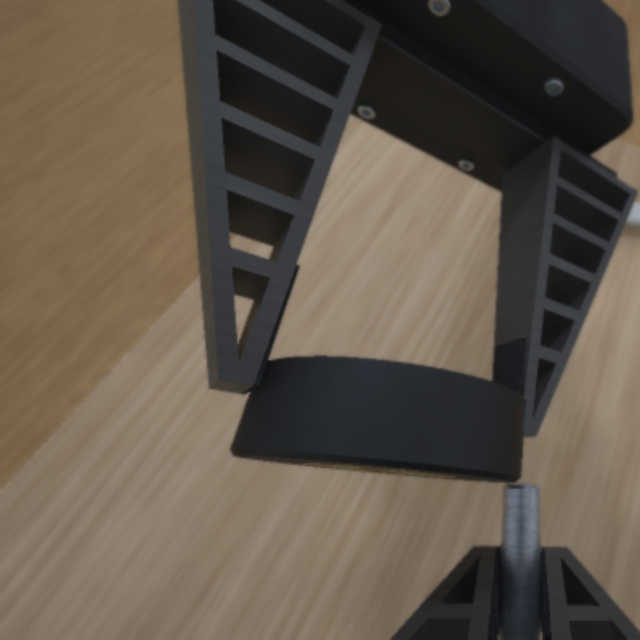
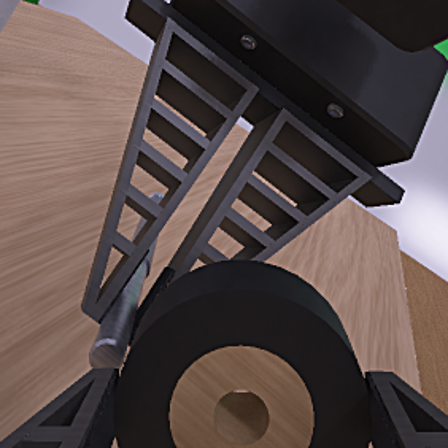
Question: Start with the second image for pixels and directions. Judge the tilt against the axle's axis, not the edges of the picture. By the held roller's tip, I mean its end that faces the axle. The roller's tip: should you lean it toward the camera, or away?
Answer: away
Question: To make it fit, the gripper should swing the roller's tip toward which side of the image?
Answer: Left
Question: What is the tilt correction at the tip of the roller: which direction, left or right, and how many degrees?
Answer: Left, 5°
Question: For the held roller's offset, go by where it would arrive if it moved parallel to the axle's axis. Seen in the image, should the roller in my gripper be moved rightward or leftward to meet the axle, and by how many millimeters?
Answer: Leftward, 30 mm
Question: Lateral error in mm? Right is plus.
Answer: 30 mm
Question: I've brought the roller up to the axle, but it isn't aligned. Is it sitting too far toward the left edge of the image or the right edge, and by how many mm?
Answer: The right edge, 30 mm
